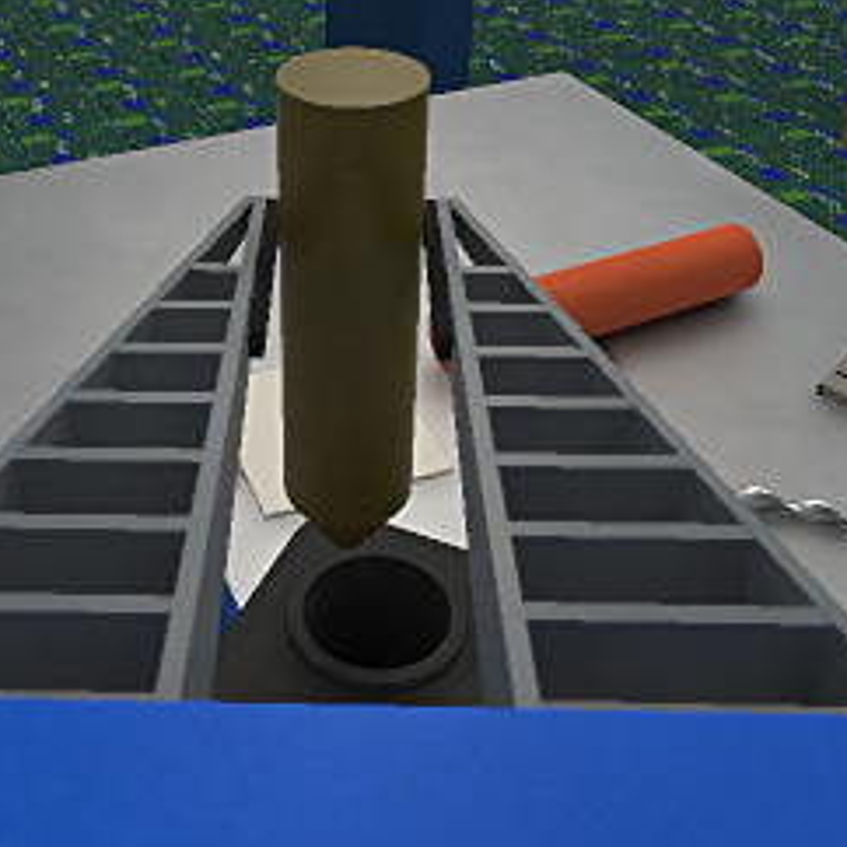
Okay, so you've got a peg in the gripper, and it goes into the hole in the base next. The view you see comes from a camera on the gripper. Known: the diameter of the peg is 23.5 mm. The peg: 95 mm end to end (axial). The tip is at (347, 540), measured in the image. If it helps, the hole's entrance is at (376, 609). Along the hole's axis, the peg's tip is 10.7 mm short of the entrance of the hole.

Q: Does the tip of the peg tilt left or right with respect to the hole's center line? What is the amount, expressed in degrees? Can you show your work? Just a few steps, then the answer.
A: Tip at (347, 540)
50 mm back along its center line: (349, 321)
If it were straight, that would be at (351, 321)
The difference has a component of 2.0 px left
At about 5.89 px/mm, that's 2.0 / 5.89 = 0.3 mm
Its rear end leans asin(0.3 / 50) = 0° that way
=> 0 degrees

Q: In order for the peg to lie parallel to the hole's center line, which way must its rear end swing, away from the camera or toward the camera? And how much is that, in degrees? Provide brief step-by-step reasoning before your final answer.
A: If it were straight, the peg would be seen about 46° from end-on
It's seen about 46° from end-on
Its rear end leans 46 - 46 = 0°
=> 0 degrees

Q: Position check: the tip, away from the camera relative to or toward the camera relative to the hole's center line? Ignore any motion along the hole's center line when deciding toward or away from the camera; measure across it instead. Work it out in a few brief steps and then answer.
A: Tip at (347, 540), hole at (376, 609)
Gap along the axis ≈ 10.7 mm
Pushed straight in, it lands at (346, 581)
Its miss has a component of 26.8 px away from the camera
Scale that way ≈ 3.96 px/mm
Offset = 26.8 / 3.96 = 6.8 mm
=> away
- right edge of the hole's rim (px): (451, 613)
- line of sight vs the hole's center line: 43 degrees
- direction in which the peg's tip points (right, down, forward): [0.00, 0.87, 0.49]
